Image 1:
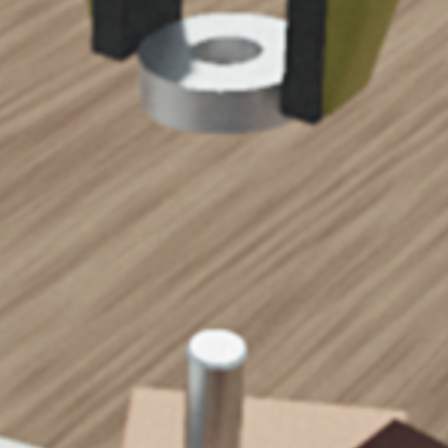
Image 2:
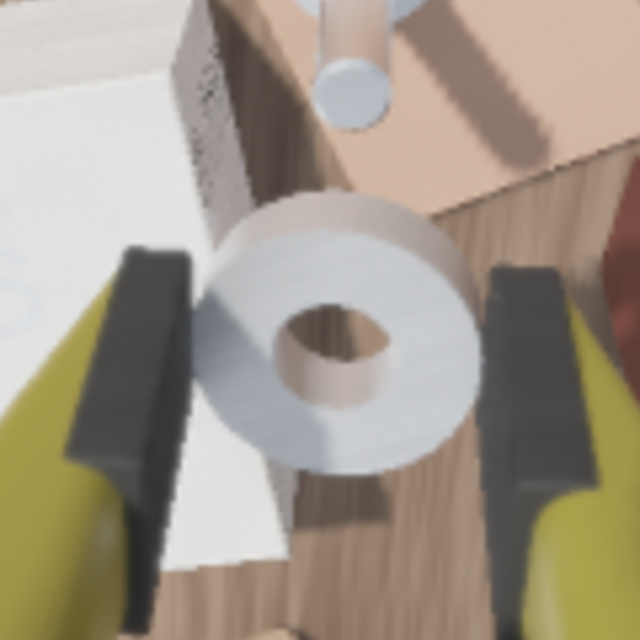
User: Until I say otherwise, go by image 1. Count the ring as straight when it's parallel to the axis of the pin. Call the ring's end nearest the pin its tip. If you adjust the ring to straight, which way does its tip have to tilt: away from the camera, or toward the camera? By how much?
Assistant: Away from the camera, 2 degrees
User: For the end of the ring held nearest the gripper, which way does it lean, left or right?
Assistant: left
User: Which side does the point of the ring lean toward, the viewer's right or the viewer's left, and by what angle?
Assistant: The viewer's right, 4°
